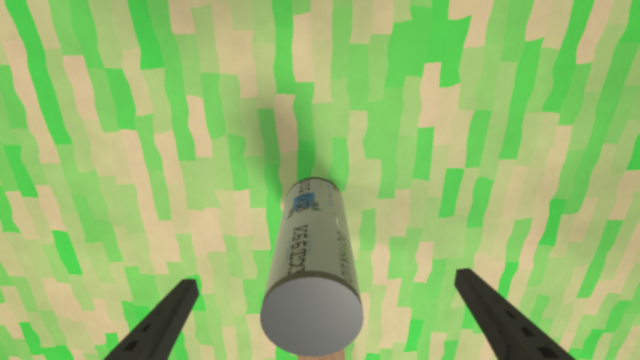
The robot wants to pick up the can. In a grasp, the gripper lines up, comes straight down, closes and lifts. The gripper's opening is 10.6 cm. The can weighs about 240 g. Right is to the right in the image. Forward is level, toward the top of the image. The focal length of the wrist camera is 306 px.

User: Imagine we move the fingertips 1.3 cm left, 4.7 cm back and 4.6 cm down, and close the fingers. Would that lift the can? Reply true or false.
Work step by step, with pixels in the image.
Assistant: Open fingertips: (216, 297) and (390, 290)
Their height above the table: 10.5 cm
Way in: clear.
The fingers overlap it by 2.9 cm from their tips.
Width at the pads: 5.2 cm
Once gripped, the pads press on it about 15° from head-on.
Weight: about 240 g
Center of mass: (313, 245), 0.9 cm horizontally from the middle of where it's gripped
The pads can hold that.
Answer: true

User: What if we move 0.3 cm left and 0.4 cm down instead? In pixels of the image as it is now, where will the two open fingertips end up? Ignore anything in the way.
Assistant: (194, 280) and (443, 270)

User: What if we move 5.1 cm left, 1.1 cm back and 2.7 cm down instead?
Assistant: (119, 267) and (328, 259)

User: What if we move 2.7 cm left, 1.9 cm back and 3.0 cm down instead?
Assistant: (171, 276) and (373, 268)

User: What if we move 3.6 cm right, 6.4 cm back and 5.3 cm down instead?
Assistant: (297, 307) and (460, 302)

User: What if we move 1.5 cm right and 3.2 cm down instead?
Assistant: (250, 243) and (458, 235)
